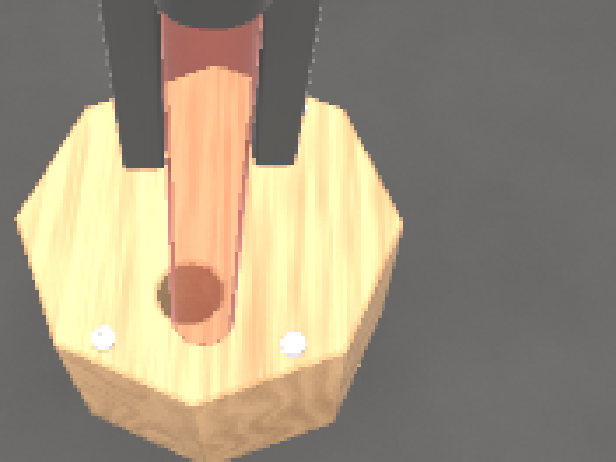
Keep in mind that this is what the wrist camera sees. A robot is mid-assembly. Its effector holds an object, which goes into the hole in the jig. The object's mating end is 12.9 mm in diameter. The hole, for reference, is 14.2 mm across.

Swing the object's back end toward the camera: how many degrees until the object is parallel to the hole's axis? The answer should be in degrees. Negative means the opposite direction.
1

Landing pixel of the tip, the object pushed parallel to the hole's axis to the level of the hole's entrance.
(204, 328)

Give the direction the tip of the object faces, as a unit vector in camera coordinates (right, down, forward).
[0.00, 0.48, 0.87]

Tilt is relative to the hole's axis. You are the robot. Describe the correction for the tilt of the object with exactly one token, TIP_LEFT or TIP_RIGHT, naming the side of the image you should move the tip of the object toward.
TIP_RIGHT

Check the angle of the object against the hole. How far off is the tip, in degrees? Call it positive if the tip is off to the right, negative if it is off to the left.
-5°

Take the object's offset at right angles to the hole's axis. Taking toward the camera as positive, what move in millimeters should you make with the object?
-9 mm

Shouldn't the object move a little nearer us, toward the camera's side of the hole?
No

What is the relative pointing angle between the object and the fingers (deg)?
17

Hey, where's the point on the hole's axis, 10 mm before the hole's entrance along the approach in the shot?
(186, 271)

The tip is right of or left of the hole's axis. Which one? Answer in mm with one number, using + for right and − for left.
2

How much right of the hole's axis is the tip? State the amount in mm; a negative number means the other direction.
2

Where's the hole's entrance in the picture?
(189, 292)

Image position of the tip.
(202, 319)

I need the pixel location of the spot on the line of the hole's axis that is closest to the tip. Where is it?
(188, 282)
